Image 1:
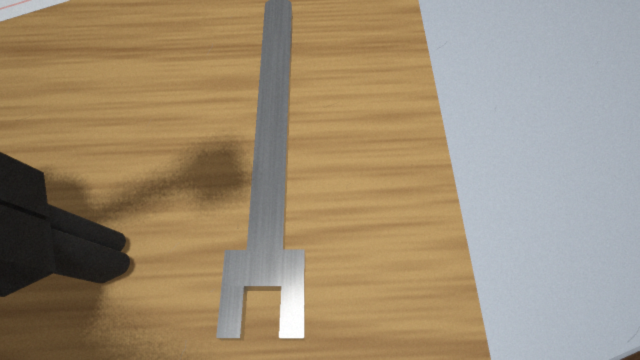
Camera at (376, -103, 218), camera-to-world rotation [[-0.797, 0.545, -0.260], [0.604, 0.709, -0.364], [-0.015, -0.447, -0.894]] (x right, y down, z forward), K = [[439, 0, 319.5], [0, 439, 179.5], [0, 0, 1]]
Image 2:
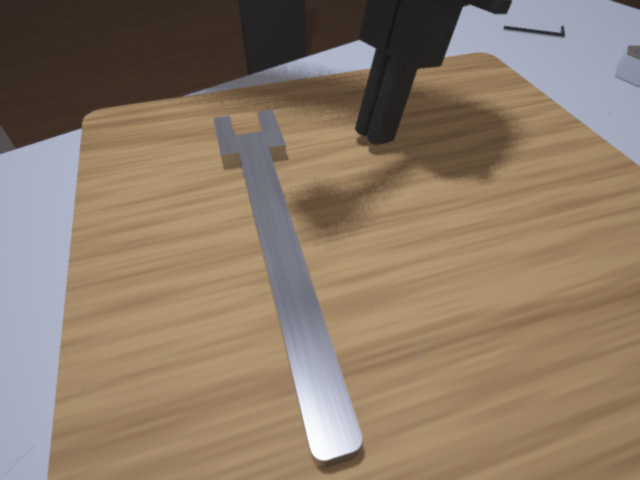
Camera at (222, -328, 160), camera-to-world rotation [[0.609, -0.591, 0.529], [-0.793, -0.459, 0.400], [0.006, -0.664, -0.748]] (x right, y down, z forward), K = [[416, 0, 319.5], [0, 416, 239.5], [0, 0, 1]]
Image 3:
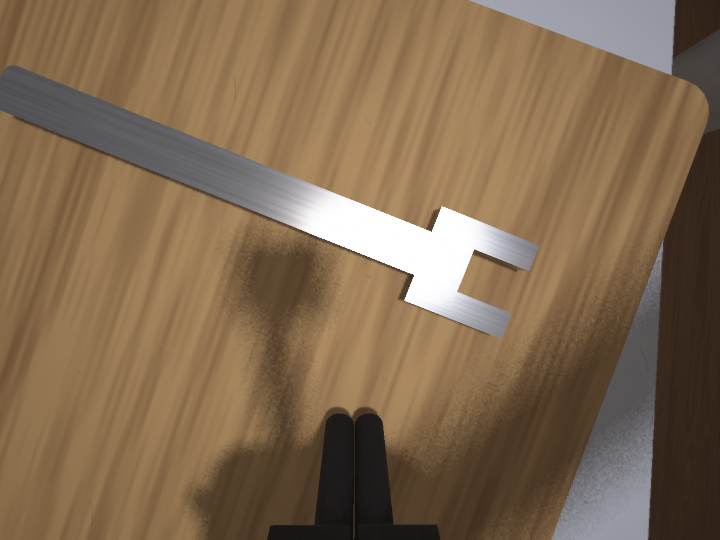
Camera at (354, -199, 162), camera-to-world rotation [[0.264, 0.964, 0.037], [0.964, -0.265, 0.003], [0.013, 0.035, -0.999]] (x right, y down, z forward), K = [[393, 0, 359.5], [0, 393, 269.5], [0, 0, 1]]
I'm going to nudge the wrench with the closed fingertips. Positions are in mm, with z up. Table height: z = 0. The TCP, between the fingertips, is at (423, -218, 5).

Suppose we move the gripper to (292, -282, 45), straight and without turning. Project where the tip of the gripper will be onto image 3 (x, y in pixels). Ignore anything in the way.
(24, 124)

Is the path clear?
Yes.

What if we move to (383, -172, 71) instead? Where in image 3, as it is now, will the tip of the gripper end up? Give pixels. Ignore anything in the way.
(498, 341)

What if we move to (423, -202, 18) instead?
(394, 436)

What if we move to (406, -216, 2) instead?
(347, 389)
